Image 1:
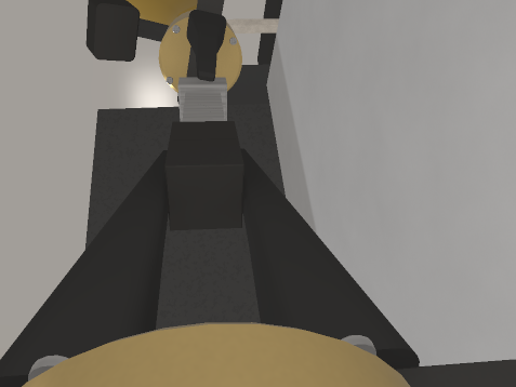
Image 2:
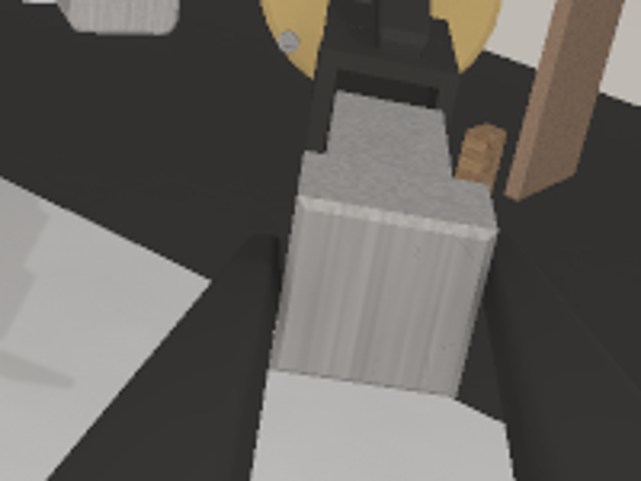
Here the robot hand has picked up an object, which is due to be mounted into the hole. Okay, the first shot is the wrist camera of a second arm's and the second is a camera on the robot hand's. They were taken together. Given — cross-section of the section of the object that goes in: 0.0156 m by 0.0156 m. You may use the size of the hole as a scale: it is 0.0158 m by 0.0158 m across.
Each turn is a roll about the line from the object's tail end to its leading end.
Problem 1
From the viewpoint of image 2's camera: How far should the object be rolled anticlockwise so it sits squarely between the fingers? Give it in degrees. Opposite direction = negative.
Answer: 11

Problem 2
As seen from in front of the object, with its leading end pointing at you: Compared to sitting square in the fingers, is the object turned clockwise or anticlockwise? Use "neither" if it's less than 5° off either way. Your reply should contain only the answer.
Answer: Anticlockwise

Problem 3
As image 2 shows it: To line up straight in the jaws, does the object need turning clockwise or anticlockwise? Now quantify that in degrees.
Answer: 11° anticlockwise

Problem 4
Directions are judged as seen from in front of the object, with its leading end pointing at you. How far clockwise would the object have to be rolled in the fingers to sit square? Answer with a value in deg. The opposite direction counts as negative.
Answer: 11
